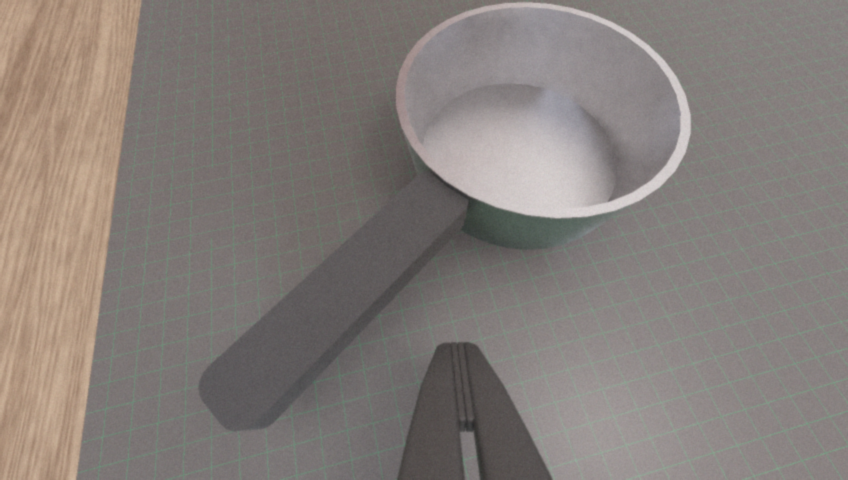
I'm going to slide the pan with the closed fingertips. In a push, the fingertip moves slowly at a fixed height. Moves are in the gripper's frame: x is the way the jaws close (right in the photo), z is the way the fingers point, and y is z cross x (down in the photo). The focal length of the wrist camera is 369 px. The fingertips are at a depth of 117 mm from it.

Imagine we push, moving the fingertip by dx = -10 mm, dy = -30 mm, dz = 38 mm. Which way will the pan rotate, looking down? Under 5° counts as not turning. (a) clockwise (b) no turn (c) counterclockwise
a

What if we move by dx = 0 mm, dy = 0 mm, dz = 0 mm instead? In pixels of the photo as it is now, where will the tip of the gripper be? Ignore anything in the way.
(456, 347)

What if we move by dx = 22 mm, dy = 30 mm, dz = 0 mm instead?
(515, 412)
